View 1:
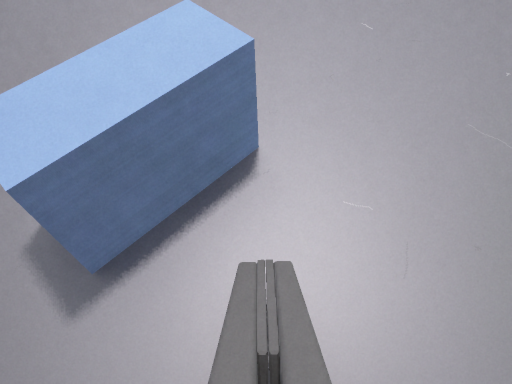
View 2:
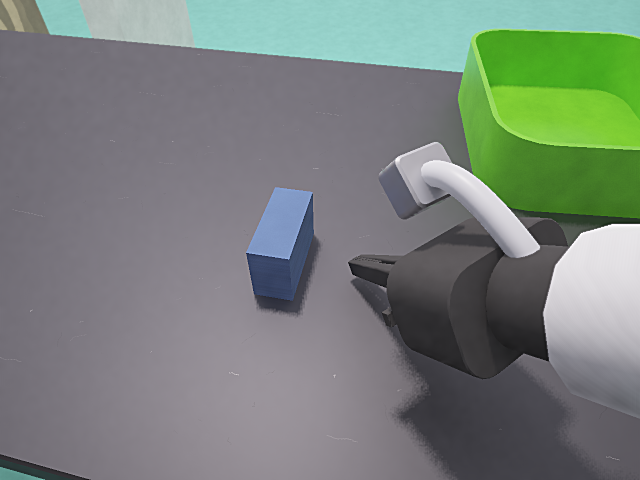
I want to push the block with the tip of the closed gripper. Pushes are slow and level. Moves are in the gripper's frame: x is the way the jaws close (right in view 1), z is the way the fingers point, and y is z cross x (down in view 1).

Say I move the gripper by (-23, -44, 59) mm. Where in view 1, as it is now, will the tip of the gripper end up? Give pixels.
(202, 99)

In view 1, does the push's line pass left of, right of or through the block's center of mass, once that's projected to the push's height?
Right of it

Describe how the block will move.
It slides, and turns counterclockwise by about 35° (seen from above).

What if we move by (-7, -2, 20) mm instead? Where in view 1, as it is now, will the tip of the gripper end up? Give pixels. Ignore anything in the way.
(242, 239)

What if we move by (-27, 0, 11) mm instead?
(177, 261)
